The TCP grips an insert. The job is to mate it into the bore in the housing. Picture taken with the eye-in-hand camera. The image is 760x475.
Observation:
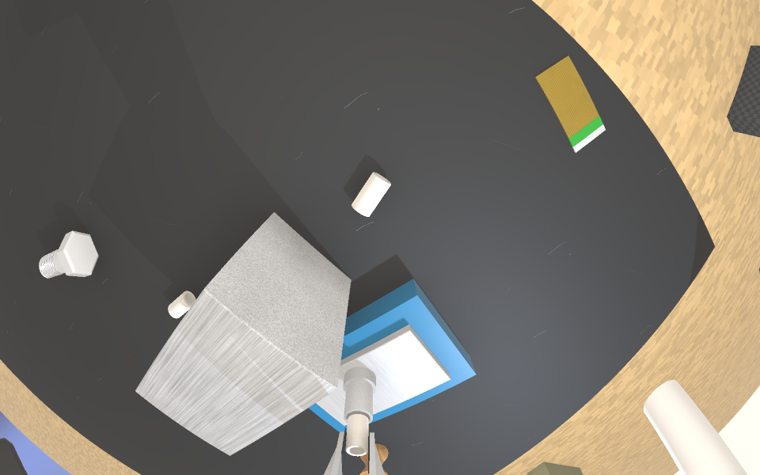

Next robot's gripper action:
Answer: It's lined up and straight, so guide it straight in.
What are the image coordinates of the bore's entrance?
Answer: (358, 418)
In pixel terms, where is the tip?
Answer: (358, 420)
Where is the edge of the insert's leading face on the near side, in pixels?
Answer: (358, 413)
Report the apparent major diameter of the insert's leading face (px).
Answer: 21
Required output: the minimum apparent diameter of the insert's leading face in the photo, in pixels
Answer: 12
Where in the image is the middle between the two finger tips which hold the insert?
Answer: (357, 437)
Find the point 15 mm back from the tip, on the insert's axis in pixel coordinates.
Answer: (357, 441)
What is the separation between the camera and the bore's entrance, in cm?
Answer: 19.1 cm
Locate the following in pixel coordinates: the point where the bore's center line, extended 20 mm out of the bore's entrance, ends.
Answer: (357, 447)
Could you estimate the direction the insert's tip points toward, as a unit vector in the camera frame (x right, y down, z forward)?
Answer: [-0.02, -0.36, 0.93]
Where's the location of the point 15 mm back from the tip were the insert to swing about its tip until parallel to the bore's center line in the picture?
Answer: (357, 441)
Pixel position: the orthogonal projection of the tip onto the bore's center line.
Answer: (358, 420)
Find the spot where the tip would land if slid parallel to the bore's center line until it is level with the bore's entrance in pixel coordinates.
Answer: (358, 418)
